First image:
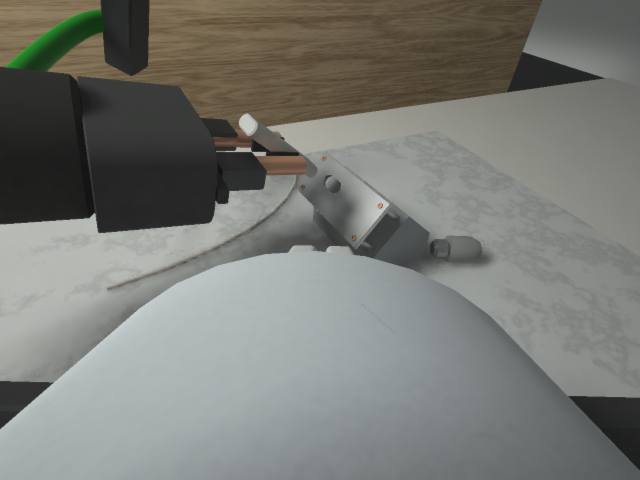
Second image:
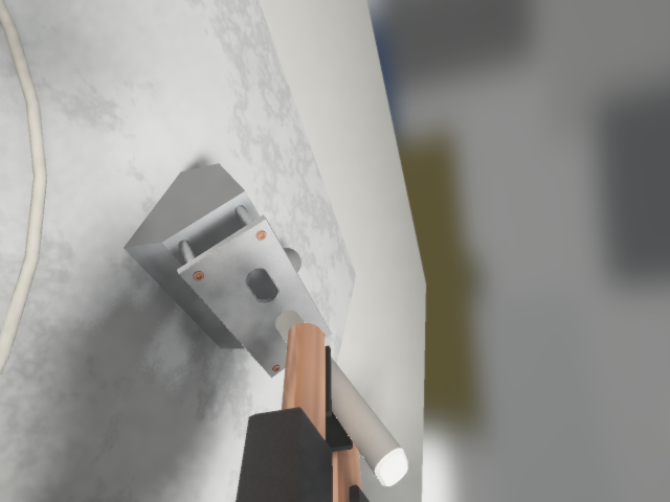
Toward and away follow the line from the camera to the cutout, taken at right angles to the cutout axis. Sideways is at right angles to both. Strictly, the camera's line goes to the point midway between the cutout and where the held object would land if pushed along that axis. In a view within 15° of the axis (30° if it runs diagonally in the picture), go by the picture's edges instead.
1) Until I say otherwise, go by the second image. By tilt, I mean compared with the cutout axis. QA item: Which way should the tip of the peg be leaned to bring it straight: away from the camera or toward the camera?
The tip should be leaned 2° away from the camera.
